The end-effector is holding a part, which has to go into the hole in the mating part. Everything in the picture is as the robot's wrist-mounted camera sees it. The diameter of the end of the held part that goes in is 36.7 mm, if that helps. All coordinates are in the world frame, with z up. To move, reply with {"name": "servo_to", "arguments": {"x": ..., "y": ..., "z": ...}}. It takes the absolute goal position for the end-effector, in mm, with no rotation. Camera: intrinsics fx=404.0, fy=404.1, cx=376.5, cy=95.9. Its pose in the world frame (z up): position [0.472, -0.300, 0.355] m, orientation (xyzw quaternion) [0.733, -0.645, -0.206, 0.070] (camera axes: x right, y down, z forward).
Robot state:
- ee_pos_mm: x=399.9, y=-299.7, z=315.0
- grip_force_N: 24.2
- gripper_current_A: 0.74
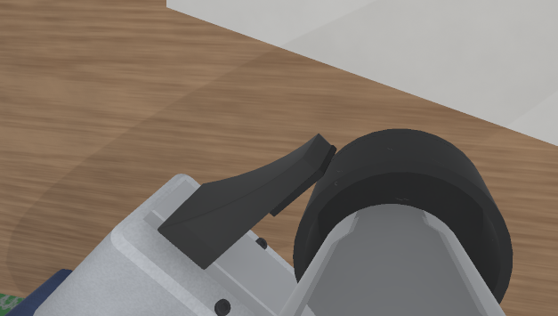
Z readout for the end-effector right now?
315.0 mm
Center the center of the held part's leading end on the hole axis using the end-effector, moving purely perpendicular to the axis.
{"name": "servo_to", "arguments": {"x": 401.2, "y": -302.1, "z": 314.4}}
